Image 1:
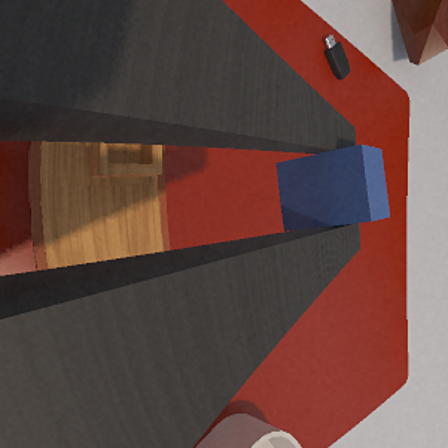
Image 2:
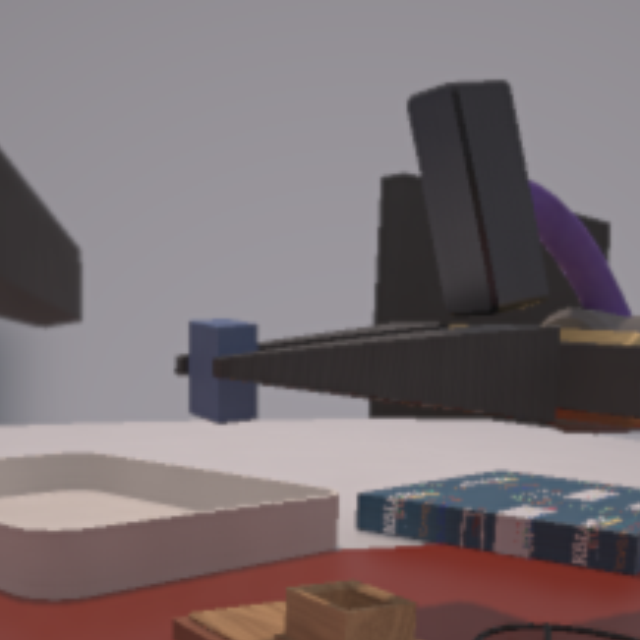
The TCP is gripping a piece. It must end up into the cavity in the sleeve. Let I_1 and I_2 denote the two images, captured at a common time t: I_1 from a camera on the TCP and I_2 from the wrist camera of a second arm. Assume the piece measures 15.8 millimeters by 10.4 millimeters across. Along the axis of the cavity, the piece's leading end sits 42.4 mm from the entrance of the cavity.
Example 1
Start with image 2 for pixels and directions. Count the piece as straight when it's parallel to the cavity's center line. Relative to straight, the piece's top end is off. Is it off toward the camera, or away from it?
toward
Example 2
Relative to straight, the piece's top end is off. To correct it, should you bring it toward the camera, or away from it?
away
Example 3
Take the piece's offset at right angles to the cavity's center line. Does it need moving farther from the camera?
No.
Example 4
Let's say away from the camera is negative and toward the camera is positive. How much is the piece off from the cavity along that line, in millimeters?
-4.5 mm
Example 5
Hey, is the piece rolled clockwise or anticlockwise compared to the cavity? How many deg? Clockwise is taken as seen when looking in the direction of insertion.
0 degrees
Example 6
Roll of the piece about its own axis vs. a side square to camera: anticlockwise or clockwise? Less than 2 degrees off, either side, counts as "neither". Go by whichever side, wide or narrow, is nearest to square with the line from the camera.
Anticlockwise
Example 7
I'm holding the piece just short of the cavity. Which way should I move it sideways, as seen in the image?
Right.
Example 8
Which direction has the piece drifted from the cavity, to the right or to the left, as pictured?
It has drifted to the left.
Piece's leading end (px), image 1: x=292, y=196
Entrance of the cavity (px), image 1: x=133, y=126
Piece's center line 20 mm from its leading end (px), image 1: x=363, y=184
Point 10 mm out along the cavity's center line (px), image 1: x=145, y=119
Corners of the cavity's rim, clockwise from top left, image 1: x=114, y=86, x=157, y=93, x=153, y=163, x=109, y=163
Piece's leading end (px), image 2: x=222, y=417
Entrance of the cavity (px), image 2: x=350, y=595
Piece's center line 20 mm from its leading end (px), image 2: x=222, y=335
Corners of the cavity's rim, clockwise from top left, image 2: x=302, y=589, x=351, y=583, x=399, y=601, x=349, y=608
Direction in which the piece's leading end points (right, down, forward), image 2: [-0.03, 0.94, 0.35]
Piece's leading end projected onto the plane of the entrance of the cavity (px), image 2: x=218, y=586
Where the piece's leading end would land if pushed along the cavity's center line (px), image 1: x=202, y=199
